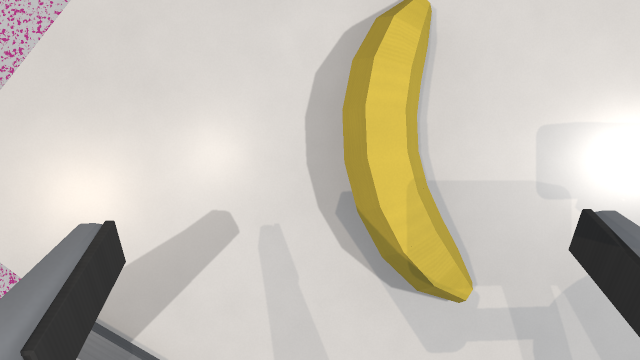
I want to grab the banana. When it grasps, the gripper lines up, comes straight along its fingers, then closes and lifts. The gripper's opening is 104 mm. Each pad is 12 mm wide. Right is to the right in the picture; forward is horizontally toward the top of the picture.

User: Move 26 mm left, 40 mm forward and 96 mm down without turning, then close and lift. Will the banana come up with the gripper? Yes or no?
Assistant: No

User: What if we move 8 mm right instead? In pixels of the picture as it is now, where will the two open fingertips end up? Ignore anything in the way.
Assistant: [156, 240] and [607, 229]

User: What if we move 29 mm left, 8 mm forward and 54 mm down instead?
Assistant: [99, 196] and [401, 189]
